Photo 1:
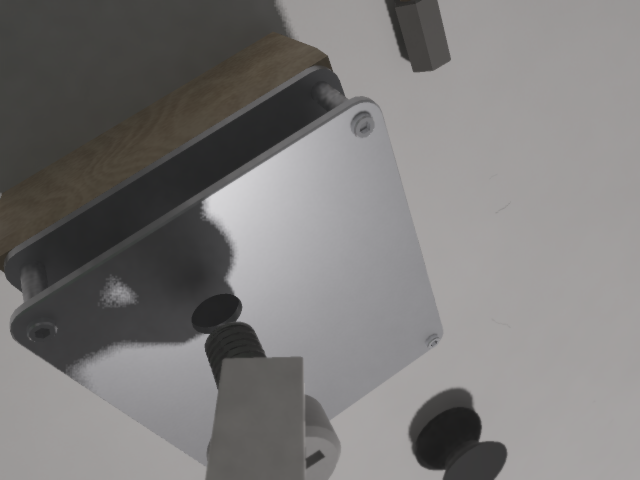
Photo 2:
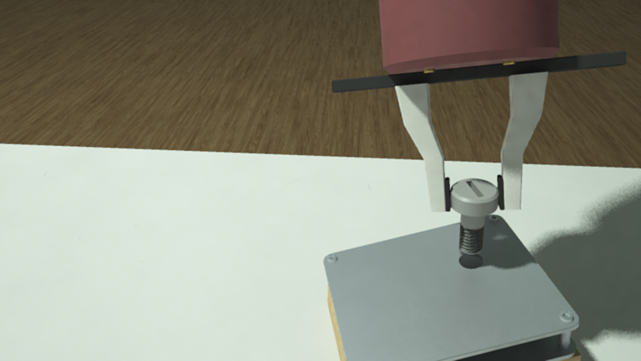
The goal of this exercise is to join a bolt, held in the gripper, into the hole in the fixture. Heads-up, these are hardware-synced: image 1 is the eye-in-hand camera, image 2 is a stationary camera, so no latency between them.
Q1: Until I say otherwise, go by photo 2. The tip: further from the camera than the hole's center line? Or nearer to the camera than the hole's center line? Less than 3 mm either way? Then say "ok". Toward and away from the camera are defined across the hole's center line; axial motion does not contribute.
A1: ok
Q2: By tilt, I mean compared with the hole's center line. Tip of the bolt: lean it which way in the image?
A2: Right
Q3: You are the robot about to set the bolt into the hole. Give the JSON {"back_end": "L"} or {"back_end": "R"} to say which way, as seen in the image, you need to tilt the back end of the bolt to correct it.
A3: {"back_end": "L"}
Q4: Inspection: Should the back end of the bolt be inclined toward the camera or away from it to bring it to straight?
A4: The back end should be inclined 5° toward the camera.
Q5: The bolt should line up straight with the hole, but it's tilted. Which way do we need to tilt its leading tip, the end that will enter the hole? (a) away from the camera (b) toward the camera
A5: a
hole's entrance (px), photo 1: (217, 314)
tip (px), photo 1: (230, 340)
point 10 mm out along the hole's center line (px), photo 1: (232, 344)
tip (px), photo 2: (470, 247)
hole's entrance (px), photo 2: (471, 260)
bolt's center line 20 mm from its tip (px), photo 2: (472, 215)
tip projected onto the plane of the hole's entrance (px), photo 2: (471, 260)
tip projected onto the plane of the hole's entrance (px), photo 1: (217, 314)
